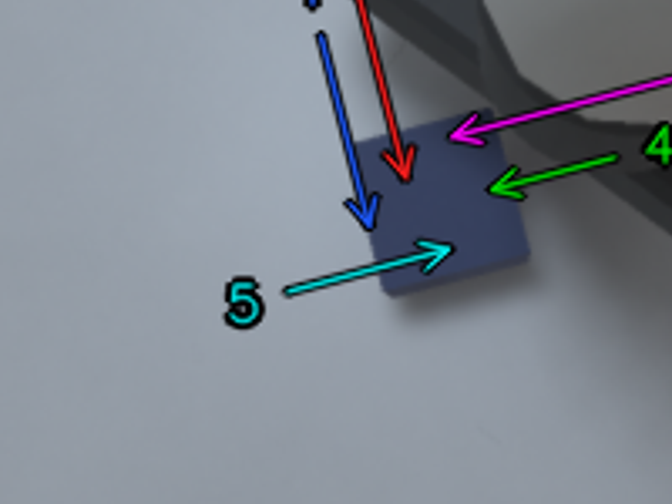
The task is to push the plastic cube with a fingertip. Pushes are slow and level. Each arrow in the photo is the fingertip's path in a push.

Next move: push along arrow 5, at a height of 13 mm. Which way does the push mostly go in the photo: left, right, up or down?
right

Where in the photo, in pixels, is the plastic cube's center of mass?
(440, 206)

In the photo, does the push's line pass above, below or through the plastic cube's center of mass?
Below it

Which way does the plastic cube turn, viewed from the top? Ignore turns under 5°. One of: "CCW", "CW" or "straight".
CCW
